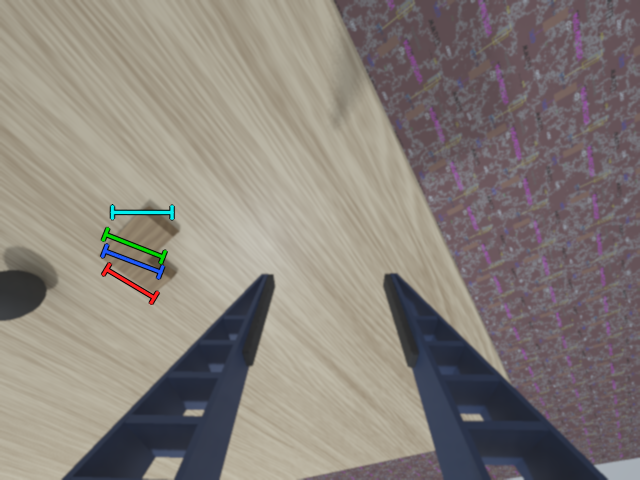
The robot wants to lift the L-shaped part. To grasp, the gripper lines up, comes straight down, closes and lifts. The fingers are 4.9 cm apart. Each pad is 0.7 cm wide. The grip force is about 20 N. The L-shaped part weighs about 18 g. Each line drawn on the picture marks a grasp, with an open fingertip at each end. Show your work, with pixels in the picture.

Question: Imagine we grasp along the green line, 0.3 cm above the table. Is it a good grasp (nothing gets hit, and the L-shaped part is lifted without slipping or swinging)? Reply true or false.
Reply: Open fingertips: (105, 234) and (163, 257)
Way in: clear.
The fingers overlap it by 0.8 cm from their tips.
Width at the pads: 3.5 cm
Once gripped, the pads press on it about 20° from head-on.
Weight: about 18 g
Center of mass: (142, 252), 0.8 cm horizontally from the middle of where it's gripped
The pads can hold that.
Answer: true
